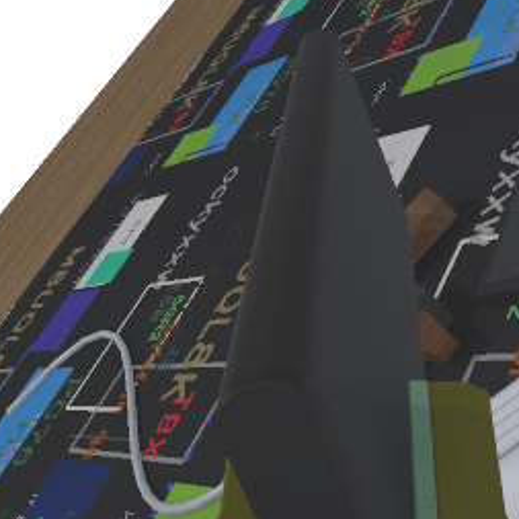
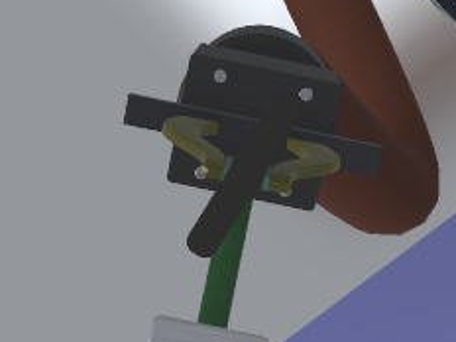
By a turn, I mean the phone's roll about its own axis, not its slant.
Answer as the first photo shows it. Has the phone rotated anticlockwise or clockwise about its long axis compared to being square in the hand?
Anticlockwise
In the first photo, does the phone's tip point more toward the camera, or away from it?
Away
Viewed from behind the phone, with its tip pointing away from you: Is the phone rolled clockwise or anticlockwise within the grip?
Anticlockwise
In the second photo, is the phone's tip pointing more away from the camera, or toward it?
Toward
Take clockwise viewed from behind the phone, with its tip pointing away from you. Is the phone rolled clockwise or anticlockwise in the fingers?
Anticlockwise
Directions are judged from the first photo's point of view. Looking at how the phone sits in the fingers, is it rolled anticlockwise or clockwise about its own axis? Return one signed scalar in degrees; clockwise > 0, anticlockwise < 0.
-20
